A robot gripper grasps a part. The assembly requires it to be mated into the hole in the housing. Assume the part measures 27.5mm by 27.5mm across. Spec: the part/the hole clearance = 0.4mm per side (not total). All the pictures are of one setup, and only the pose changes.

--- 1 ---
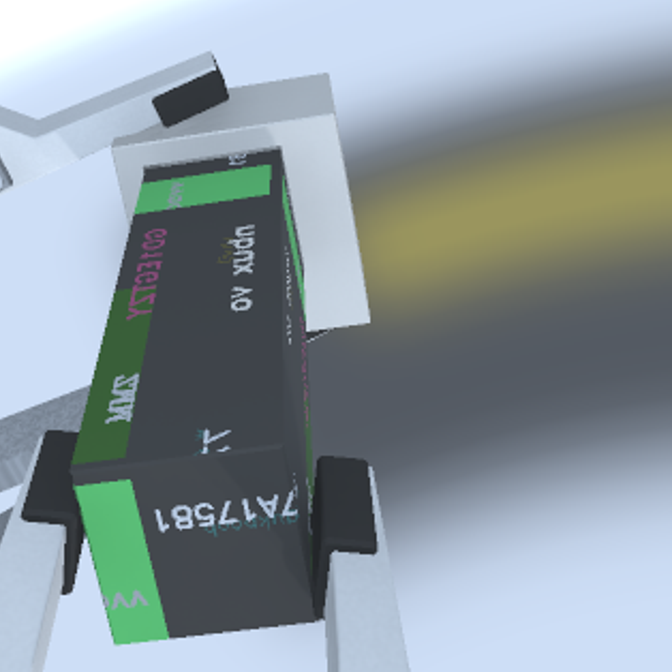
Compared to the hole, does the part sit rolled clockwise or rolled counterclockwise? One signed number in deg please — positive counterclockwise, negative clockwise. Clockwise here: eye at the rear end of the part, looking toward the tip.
0

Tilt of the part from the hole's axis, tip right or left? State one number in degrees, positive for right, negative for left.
0

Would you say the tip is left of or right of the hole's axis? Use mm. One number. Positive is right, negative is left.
0.1

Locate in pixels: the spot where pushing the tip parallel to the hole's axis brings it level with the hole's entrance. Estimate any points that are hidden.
[225, 218]

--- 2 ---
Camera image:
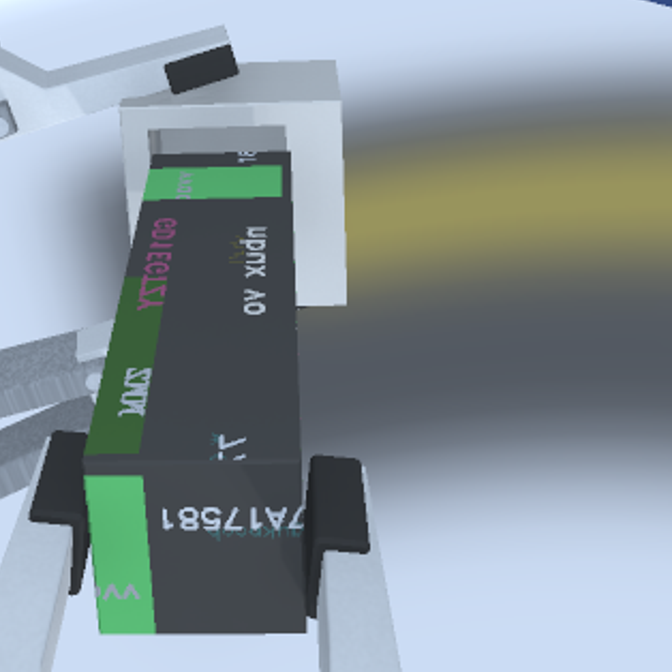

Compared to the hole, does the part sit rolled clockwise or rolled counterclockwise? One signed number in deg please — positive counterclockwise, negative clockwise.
0

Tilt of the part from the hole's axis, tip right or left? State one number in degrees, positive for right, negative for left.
0

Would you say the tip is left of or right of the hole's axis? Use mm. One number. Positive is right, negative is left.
1.4

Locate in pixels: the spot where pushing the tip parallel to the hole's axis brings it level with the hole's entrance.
[226, 196]

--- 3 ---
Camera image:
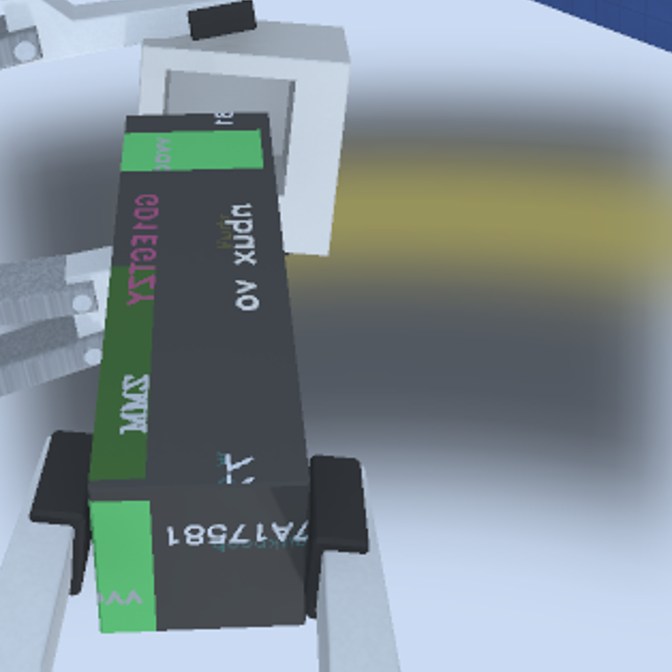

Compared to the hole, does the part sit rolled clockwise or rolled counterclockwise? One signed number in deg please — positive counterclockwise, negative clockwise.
5

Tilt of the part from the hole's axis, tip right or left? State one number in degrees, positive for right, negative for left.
-4

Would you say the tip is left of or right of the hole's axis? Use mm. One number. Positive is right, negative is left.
-5.0

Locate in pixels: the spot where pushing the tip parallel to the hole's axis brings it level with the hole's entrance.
[204, 119]

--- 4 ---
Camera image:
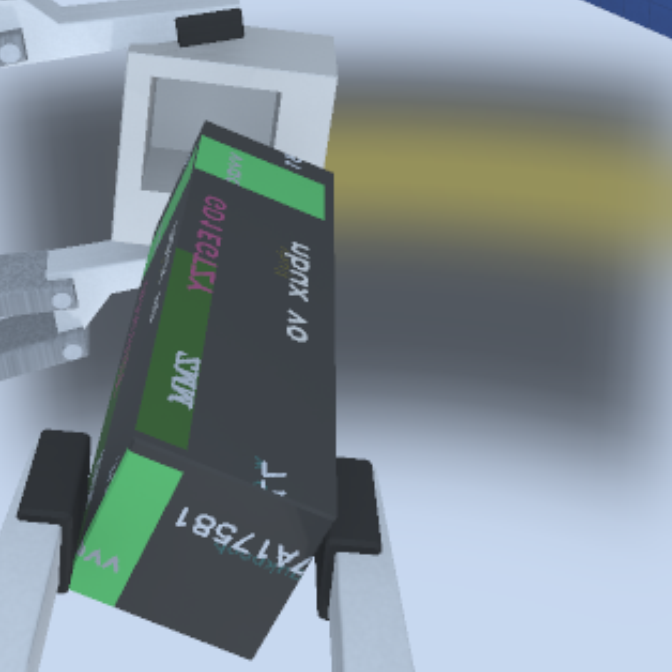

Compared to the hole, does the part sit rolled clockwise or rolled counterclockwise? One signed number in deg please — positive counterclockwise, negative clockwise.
-16

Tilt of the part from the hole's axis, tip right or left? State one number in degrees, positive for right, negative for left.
2

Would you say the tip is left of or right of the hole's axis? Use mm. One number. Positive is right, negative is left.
8.1

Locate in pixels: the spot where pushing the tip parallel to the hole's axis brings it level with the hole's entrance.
[246, 148]

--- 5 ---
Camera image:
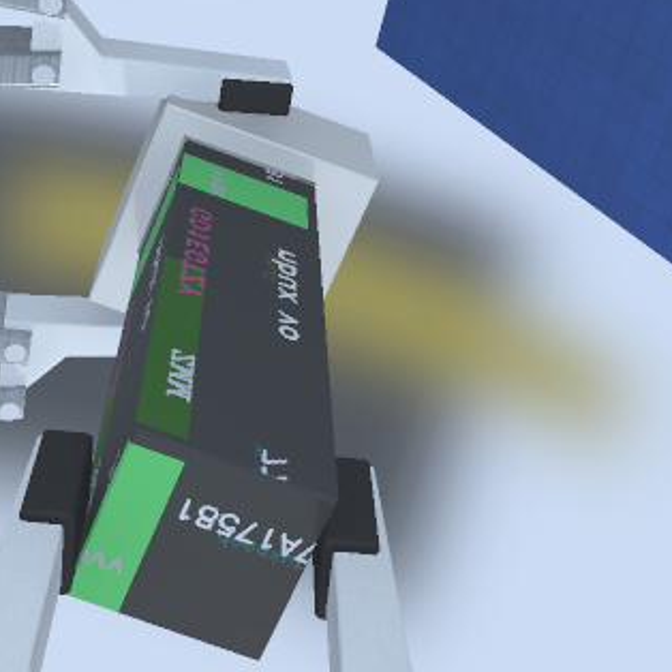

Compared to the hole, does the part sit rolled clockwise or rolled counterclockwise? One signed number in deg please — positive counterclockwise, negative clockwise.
0

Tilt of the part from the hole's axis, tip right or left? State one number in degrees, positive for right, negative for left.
1

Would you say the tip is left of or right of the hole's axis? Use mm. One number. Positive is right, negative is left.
0.2

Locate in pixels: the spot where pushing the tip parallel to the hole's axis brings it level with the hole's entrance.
[226, 218]

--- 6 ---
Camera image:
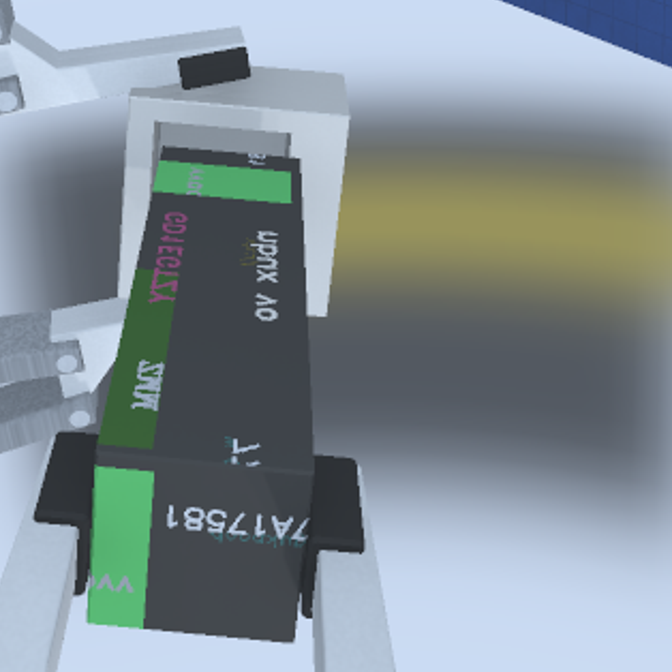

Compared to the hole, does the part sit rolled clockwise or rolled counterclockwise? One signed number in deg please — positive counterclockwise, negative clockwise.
0

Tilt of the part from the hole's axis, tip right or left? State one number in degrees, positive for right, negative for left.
0

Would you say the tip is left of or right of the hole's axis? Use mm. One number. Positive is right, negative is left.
2.2

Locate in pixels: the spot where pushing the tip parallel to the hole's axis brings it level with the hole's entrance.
[227, 193]

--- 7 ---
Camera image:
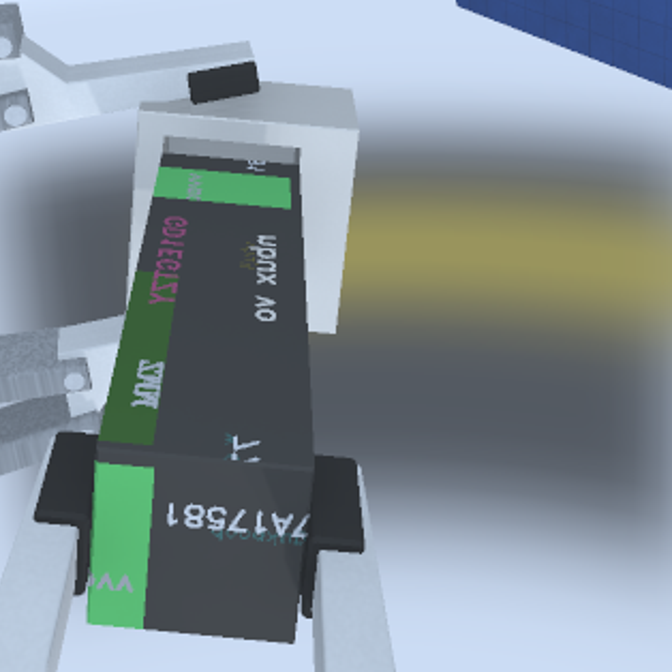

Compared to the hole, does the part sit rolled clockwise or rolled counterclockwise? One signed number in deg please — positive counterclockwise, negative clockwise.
0

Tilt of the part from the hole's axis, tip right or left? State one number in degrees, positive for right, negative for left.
0

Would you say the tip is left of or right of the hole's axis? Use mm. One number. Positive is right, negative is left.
0.0

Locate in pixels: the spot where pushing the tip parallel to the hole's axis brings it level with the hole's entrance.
[227, 203]

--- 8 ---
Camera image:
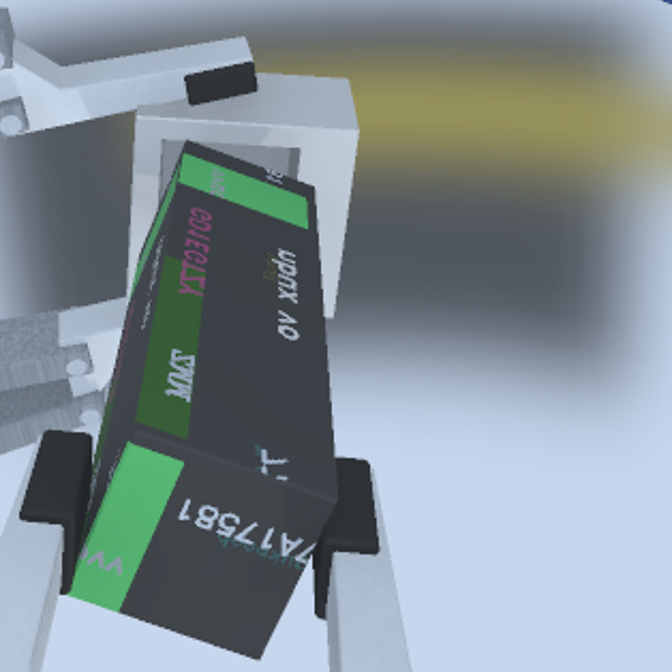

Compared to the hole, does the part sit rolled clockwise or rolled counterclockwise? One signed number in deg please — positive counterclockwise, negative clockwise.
-16

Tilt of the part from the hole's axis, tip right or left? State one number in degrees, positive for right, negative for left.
2

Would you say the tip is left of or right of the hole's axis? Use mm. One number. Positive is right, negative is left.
0.0

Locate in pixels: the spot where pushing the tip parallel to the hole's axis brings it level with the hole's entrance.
[226, 201]
